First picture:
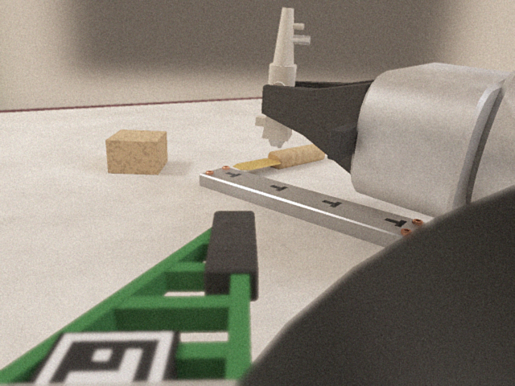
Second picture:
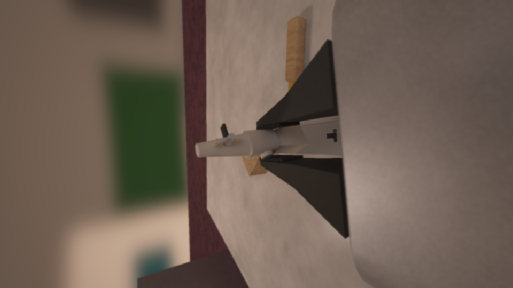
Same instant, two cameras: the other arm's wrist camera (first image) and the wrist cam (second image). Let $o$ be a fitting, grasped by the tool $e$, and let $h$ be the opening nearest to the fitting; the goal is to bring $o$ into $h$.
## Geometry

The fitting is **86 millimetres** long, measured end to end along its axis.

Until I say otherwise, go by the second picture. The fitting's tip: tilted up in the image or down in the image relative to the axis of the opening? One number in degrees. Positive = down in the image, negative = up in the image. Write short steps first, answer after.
Tip at (303, 137)
50 mm back along its center line: (249, 144)
If it were straight, that would be at (247, 141)
The difference has a component of 2.9 px down in the image
At about 1.45 px/mm, that's 2.9 / 1.45 = 2.0 mm
Its rear end leans asin(2.0 / 50) = 2° that way, so its tip points up in the image
Answer: -2
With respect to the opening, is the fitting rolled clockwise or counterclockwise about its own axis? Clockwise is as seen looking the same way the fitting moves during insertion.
counterclockwise
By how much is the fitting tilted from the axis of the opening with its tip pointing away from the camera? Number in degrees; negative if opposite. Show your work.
Tip at (303, 137)
50 mm back along its center line: (249, 144)
If it were straight, that would be at (247, 141)
The difference has a component of 1.9 px toward the camera
At about 0.64 px/mm, that's 1.9 / 0.64 = 3.0 mm
Its rear end leans asin(3.0 / 50) = 3° that way, so its tip points away from the camera
Answer: 3
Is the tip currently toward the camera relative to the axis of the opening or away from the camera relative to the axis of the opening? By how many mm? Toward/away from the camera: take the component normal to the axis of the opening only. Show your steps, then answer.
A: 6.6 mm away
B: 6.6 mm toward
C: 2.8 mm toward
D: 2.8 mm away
The second picture: tip at (303, 137), opening at (331, 135)
The first picture: tip at (276, 146), opening at (277, 187)
Let g be the gap along the axis, d the offset away from the second picture's camera, and s the offset downward in the second picture
s ≈ 0.1 mm
In the second picture it looks 21.5 mm out along the axis: 0.67 g + 0.74 d = 21.5
In the first picture it looks 27.8 mm out along the axis: 0.94 g + 0.19 d - 0.27 s = 27.8
Solving: g = 29.0 mm, d = 2.8 mm
Answer: D
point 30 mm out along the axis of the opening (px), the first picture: (280, 145)
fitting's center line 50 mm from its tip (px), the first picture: (282, 70)
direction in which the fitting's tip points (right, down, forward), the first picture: [-0.06, 0.91, 0.41]
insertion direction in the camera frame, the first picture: [-0.04, 0.94, 0.34]
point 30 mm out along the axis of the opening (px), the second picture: (304, 137)
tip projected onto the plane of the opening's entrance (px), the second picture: (329, 136)
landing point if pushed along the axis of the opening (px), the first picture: (274, 186)
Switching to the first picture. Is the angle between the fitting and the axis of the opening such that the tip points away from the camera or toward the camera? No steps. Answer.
away
